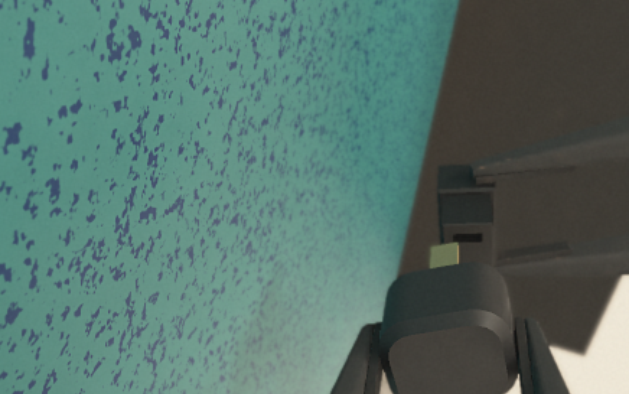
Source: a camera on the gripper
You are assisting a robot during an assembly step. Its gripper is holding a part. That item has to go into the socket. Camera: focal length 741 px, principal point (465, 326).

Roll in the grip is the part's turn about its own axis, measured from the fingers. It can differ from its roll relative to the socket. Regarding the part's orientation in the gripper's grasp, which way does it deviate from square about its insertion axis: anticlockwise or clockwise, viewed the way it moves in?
Anticlockwise

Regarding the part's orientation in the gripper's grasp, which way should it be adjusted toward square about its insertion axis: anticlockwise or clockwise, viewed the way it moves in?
Clockwise

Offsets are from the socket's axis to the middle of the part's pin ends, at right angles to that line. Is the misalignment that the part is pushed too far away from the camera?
No

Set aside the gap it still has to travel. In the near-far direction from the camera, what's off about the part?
It's too near the camera.

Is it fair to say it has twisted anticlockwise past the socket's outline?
Yes

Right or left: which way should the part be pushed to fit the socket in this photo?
It should be pushed to the right.
